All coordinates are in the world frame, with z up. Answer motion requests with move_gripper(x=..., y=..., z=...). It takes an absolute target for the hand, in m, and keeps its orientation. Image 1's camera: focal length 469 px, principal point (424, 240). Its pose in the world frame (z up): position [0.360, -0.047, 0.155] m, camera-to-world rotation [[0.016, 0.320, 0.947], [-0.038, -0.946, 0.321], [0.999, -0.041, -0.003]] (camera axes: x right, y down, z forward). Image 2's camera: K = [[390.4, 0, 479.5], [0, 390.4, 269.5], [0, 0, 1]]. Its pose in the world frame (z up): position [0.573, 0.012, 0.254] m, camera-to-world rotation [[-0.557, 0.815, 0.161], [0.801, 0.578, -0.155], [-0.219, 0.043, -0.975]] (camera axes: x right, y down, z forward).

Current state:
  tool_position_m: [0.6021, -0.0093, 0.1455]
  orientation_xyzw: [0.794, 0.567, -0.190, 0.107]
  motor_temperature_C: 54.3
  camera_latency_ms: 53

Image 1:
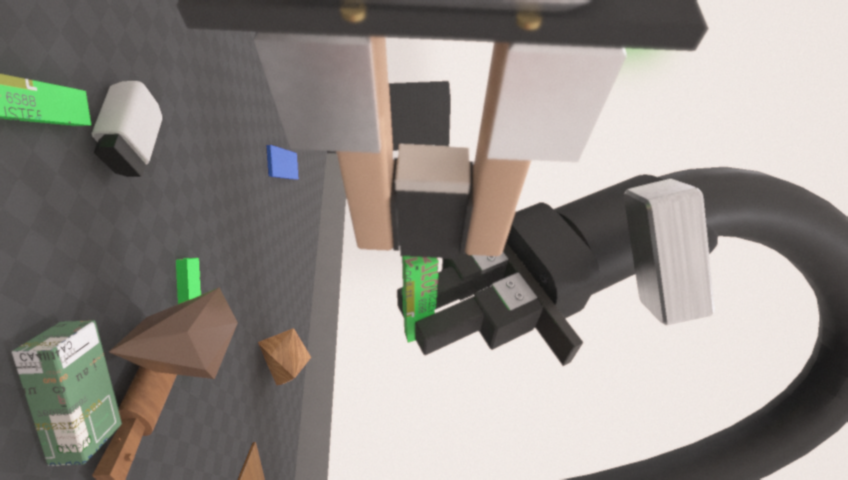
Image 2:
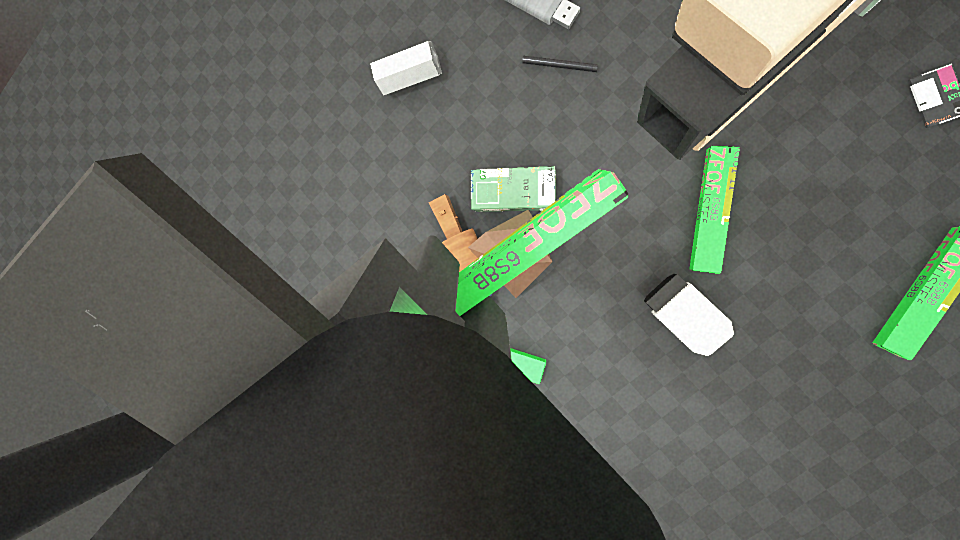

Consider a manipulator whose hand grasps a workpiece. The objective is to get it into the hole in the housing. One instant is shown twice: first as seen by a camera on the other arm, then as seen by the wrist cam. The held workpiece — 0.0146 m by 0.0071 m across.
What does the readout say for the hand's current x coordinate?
0.6021 m
